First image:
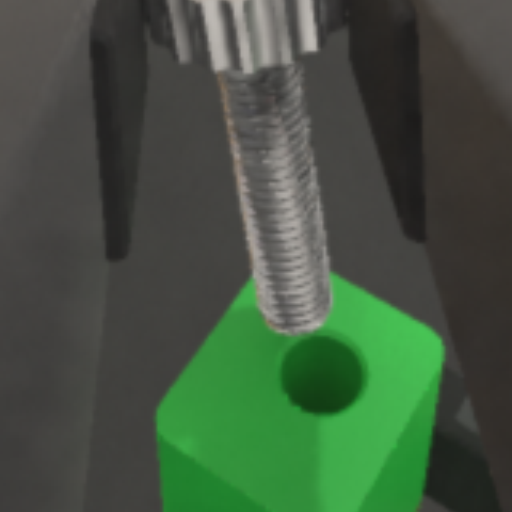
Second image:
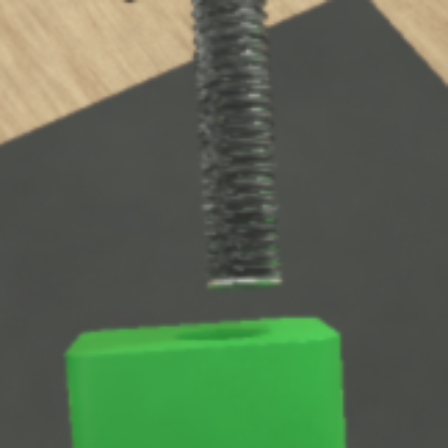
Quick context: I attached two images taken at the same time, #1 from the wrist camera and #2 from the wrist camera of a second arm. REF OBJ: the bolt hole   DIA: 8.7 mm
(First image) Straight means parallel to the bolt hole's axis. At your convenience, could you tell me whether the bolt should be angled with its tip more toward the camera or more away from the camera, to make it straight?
Away
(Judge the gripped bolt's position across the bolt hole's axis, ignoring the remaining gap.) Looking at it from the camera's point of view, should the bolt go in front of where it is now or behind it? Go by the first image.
front
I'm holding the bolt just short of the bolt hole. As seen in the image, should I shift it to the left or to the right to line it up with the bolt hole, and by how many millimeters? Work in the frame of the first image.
To the right, 3 mm
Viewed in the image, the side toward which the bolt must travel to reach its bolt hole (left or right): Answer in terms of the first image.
Right
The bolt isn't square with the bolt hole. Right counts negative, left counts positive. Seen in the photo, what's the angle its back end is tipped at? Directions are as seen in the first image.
7°
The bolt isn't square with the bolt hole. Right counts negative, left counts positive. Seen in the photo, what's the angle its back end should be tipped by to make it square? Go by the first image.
-7°
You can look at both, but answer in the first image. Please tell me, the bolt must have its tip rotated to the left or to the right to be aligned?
To the left.
